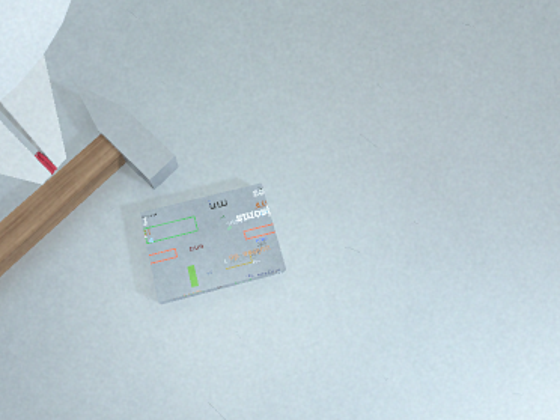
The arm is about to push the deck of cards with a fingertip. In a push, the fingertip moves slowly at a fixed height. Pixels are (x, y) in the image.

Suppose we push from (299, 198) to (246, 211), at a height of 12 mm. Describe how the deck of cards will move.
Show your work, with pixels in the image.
In the image, it goes mostly left.
The center of mass is at (212, 242).
The push's line passes above the center of mass.
Pushing left, above the center of mass, turns it counterclockwise.
Answer: It slides, and turns counterclockwise by about 5° (seen from above).
